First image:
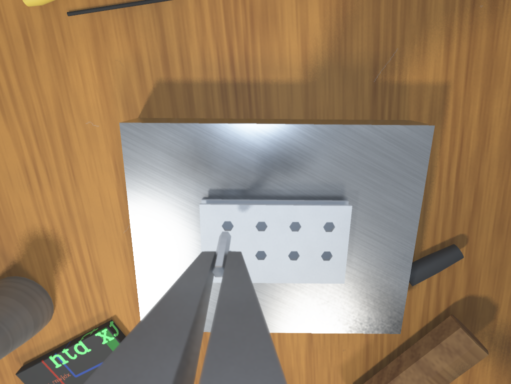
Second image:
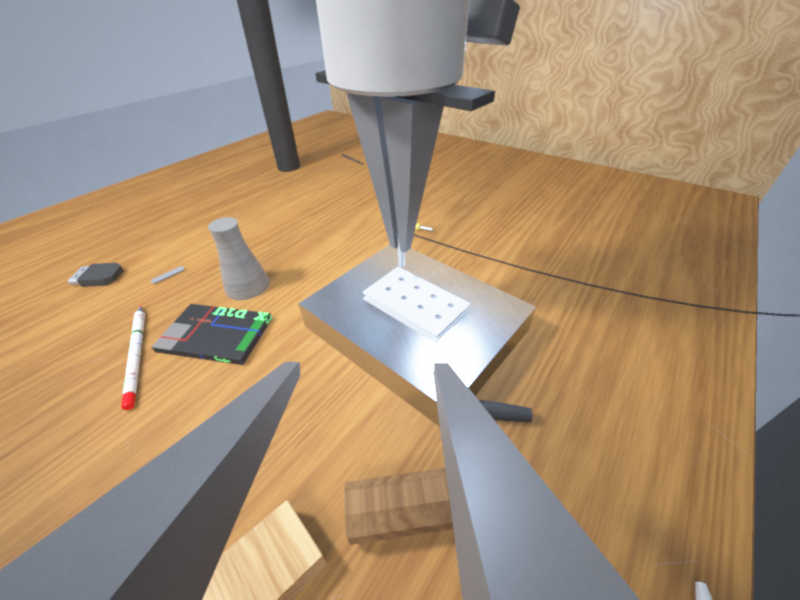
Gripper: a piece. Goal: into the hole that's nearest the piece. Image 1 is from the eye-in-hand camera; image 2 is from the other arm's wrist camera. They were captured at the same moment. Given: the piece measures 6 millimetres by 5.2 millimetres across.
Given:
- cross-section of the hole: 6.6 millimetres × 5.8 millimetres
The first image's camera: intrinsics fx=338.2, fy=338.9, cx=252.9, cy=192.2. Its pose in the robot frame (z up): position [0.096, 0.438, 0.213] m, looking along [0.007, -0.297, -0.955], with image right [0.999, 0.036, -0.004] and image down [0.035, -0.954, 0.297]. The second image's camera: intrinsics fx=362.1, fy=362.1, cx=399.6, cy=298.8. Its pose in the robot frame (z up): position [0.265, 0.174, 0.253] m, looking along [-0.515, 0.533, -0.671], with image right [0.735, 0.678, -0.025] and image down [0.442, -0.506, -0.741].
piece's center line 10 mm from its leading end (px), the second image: [401, 256]
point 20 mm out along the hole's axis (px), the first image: [224, 241]
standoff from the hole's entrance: 15.1 mm
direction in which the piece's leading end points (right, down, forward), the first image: [0.00, -0.30, 0.95]
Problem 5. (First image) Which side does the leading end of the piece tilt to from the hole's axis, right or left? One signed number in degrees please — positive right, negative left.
0
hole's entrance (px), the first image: [227, 226]
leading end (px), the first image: [225, 236]
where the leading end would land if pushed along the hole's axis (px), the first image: [227, 224]
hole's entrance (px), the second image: [401, 279]
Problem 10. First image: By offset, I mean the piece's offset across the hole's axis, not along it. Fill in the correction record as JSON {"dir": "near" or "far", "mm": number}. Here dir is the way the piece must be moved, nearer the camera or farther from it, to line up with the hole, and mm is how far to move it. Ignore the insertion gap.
{"dir": "far", "mm": 1.0}
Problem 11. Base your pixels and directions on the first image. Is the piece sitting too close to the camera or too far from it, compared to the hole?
Too close
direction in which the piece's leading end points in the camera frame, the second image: [0.02, 0.74, 0.68]
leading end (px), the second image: [401, 265]
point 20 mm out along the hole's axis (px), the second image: [400, 261]
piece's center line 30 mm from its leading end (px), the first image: [219, 265]
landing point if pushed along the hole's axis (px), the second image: [402, 278]
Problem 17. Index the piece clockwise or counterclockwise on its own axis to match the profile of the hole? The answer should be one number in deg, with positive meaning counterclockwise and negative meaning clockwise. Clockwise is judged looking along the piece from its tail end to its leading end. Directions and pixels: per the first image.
0
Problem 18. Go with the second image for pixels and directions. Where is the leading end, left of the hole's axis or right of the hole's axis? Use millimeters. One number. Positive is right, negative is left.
+0.7
